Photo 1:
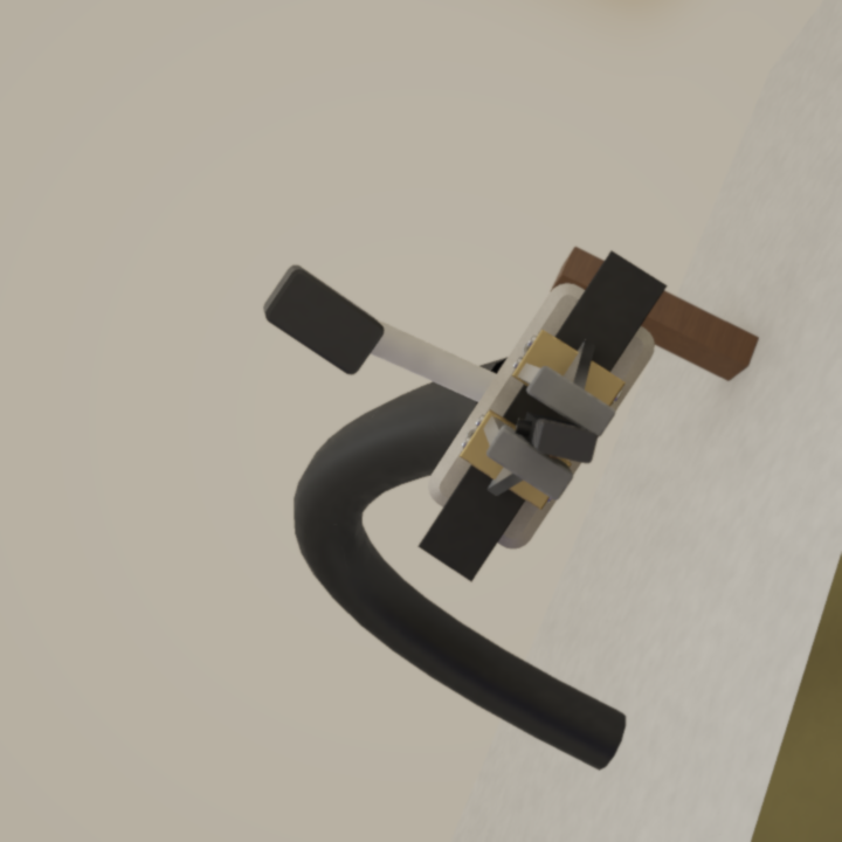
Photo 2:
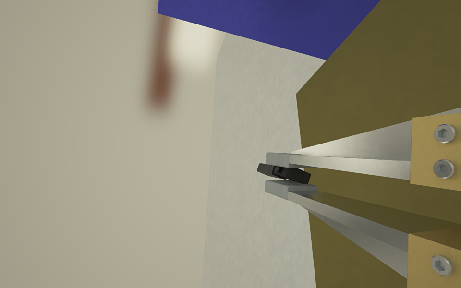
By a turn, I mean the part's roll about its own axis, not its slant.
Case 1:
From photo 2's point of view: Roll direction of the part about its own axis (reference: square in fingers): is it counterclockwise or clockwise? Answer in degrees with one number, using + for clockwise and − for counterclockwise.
+20
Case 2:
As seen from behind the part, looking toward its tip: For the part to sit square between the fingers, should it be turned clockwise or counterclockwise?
Counterclockwise
